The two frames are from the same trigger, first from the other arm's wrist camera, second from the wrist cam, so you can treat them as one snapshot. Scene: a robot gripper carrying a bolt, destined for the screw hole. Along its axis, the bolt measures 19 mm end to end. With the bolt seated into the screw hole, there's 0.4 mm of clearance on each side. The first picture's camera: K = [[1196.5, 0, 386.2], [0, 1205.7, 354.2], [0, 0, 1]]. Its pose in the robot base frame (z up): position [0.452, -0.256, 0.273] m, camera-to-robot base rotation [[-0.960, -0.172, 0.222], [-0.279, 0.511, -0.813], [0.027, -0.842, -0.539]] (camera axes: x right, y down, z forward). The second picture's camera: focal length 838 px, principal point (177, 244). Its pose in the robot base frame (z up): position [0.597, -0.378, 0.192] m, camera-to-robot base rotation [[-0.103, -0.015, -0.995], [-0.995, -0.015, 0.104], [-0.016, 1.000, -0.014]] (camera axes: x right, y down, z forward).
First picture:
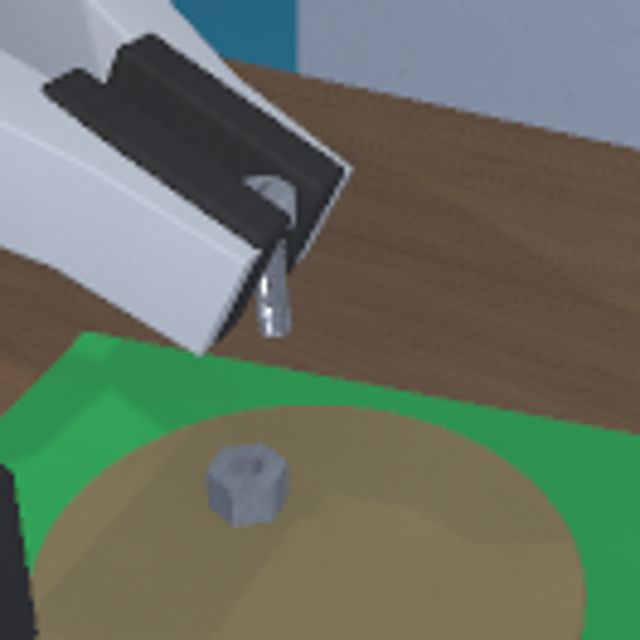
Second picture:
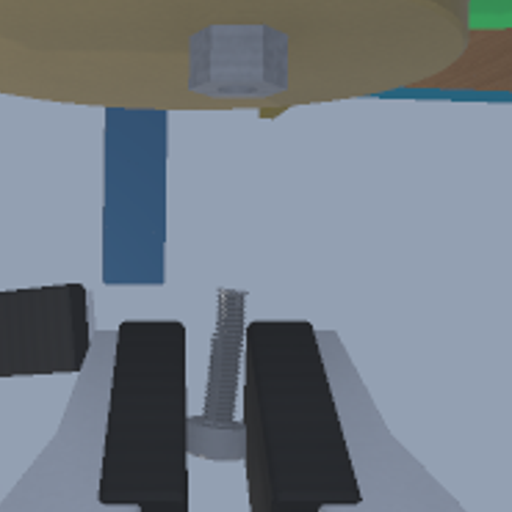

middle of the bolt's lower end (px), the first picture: (275, 329)
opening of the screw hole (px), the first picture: (246, 466)
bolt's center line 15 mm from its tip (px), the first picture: (264, 224)
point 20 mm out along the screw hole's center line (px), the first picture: (241, 339)
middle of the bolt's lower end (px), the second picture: (233, 289)
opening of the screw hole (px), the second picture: (237, 89)
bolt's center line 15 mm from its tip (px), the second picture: (218, 416)
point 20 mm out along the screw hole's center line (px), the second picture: (235, 267)
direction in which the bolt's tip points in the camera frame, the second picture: [0.12, -0.99, 0.03]
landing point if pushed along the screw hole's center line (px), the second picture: (236, 98)
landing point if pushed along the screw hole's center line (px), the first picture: (279, 474)
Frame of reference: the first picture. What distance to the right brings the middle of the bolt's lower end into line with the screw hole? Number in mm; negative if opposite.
-4
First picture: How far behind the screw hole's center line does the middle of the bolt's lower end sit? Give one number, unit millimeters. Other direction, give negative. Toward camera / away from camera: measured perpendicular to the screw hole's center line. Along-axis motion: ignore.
-2
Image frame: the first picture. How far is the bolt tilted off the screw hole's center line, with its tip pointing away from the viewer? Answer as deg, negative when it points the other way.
5
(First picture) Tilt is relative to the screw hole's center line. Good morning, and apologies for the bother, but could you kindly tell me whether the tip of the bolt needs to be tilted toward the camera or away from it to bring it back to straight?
Toward
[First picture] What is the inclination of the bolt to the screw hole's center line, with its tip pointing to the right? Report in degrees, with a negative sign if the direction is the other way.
4
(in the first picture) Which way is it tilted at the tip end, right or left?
right
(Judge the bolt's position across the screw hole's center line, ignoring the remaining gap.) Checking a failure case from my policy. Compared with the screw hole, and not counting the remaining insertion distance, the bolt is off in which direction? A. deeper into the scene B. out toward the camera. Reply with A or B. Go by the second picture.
A
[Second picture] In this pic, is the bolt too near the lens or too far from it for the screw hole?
Too far
